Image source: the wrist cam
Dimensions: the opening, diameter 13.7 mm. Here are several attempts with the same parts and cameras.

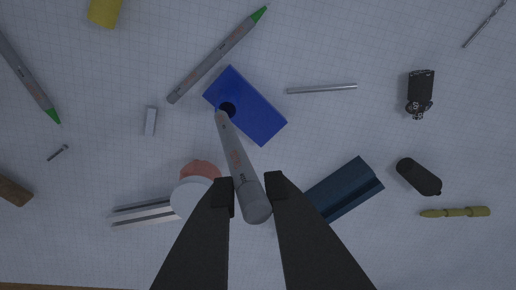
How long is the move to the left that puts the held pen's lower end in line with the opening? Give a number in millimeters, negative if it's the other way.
-7

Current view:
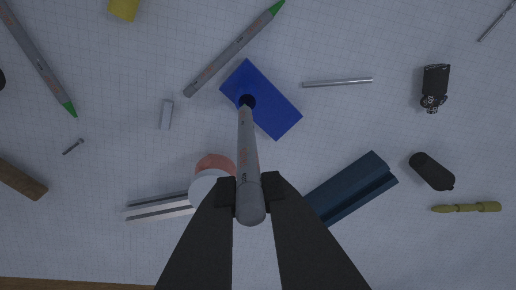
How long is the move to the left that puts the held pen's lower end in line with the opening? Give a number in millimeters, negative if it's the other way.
-2

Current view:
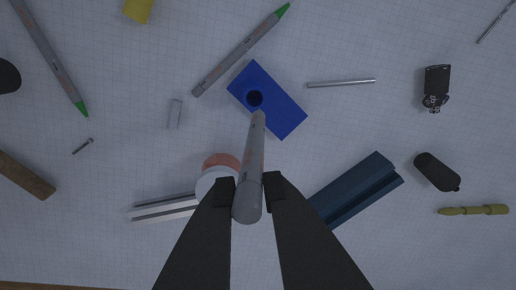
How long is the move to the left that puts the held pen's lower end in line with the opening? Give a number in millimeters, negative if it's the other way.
+3

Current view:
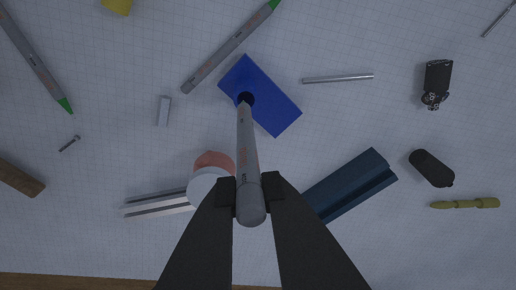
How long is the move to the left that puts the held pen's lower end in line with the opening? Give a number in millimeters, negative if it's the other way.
-2
